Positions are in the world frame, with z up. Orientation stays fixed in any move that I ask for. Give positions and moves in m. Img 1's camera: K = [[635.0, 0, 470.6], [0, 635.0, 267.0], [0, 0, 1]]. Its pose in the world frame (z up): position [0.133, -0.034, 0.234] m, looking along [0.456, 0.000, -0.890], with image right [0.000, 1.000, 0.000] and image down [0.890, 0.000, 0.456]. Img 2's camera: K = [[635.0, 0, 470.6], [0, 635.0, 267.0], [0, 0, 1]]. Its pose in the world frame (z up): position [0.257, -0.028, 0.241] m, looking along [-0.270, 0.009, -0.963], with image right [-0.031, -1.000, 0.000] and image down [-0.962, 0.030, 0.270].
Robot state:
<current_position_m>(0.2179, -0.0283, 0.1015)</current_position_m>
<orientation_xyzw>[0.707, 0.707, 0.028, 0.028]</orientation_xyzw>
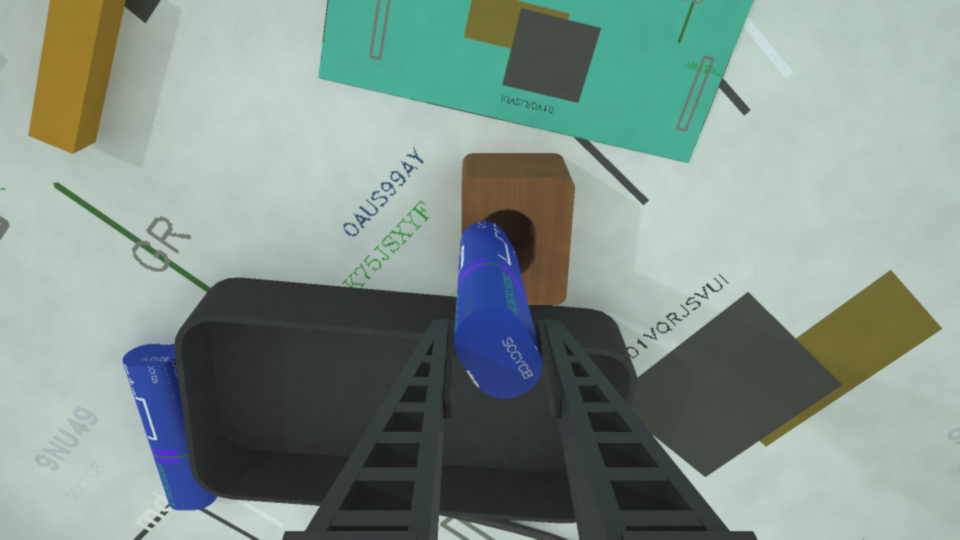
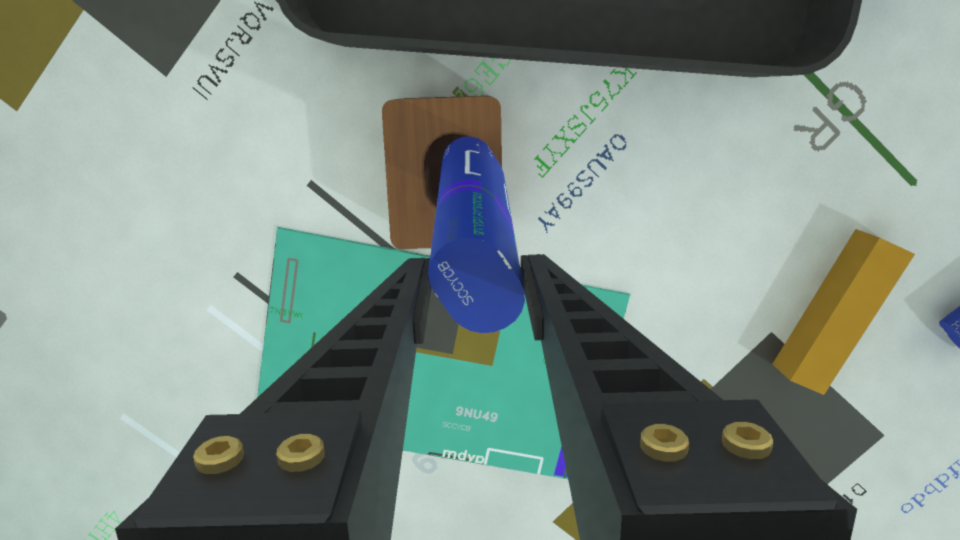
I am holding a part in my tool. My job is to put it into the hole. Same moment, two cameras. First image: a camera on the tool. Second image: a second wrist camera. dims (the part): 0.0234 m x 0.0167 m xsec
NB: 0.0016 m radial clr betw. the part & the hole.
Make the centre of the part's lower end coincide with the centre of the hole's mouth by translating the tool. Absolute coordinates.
(0.2164, -0.0217, 0.0987)
